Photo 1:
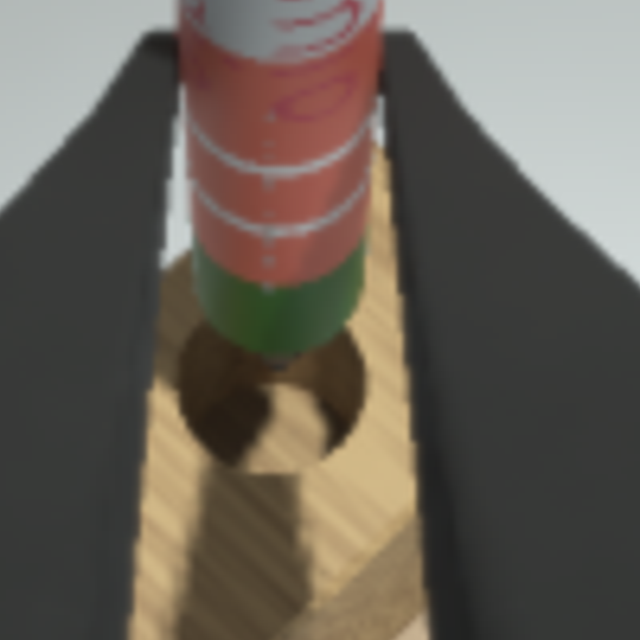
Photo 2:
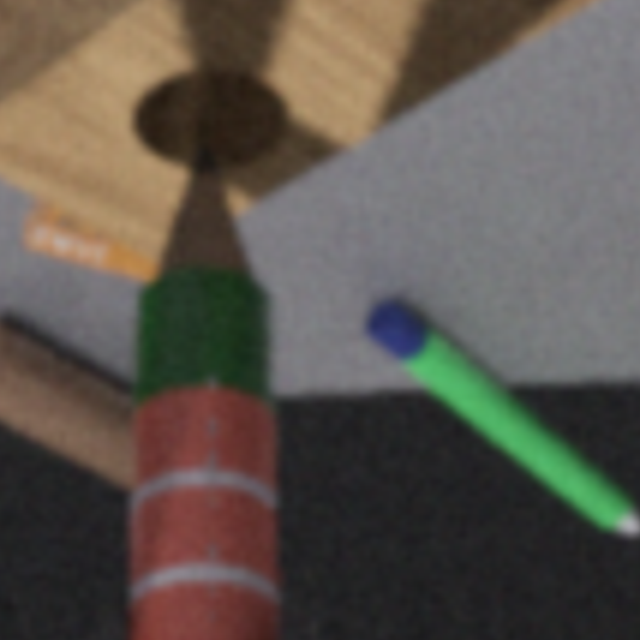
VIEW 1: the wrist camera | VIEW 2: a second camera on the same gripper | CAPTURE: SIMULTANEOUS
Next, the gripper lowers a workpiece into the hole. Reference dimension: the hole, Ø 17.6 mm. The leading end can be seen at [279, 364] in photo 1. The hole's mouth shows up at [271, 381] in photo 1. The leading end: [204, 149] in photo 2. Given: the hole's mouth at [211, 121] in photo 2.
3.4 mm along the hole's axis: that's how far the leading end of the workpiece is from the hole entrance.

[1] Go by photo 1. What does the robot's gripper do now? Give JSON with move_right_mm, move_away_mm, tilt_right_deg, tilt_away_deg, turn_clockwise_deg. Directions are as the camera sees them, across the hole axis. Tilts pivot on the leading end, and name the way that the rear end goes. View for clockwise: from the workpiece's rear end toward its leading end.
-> {"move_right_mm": -0.8, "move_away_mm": -0.3, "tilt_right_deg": 0, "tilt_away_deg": 0, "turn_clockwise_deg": 0}
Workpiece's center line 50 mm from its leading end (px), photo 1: [279, 109]
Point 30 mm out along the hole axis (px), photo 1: [270, 246]
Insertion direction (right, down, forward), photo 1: [0.00, 0.48, 0.88]
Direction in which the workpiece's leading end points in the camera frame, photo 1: [0.00, 0.49, 0.87]
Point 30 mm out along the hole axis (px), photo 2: [211, 357]
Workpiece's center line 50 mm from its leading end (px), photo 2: [204, 565]
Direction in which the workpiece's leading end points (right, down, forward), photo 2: [0.00, -0.91, 0.42]
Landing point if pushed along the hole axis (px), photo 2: [204, 123]
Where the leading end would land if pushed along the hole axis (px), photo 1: [279, 378]
